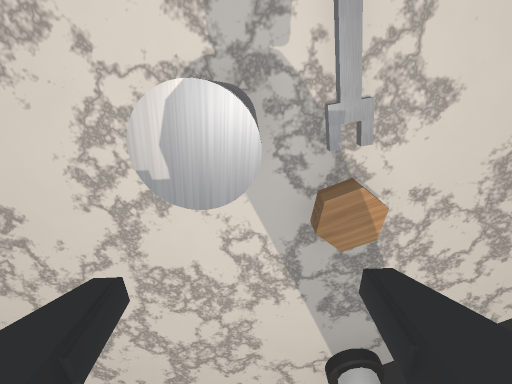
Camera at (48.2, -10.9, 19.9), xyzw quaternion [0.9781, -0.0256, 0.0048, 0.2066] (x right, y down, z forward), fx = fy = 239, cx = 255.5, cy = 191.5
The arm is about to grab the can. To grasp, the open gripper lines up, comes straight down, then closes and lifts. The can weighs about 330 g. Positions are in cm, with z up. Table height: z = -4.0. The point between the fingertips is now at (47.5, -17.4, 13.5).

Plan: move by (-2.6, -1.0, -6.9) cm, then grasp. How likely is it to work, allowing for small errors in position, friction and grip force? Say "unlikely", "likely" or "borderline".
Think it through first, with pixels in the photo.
Open fingertips: (141, 218) and (271, 214)
Their height above the table: 10.6 cm
Way in: clear.
Between the pads: nothing. They close 0.8 cm to the side of it.
Answer: unlikely

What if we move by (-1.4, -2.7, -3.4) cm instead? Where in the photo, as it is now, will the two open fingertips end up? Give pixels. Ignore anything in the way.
(145, 277) and (301, 271)

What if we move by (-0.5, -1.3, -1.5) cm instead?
(139, 284) and (329, 277)

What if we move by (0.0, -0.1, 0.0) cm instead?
(127, 290) and (359, 282)
